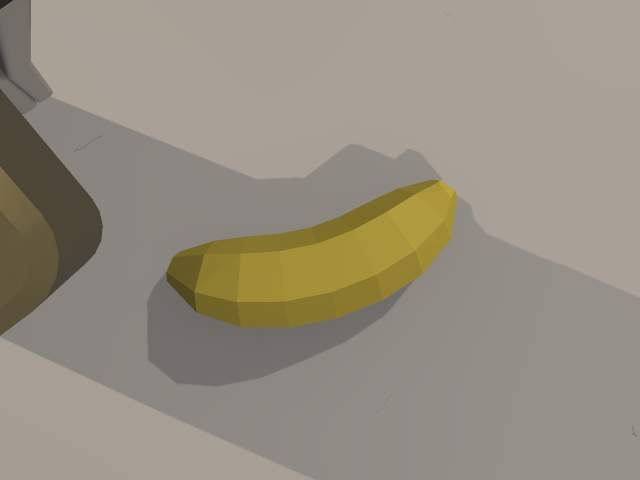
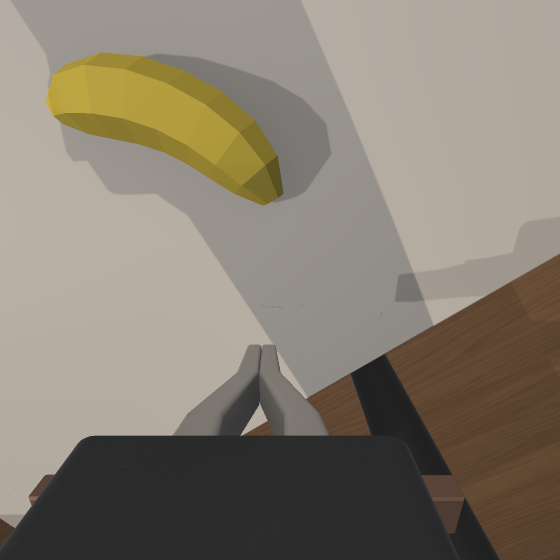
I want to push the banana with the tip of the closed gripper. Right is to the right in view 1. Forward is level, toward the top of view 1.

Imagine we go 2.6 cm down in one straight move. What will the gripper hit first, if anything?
Nothing
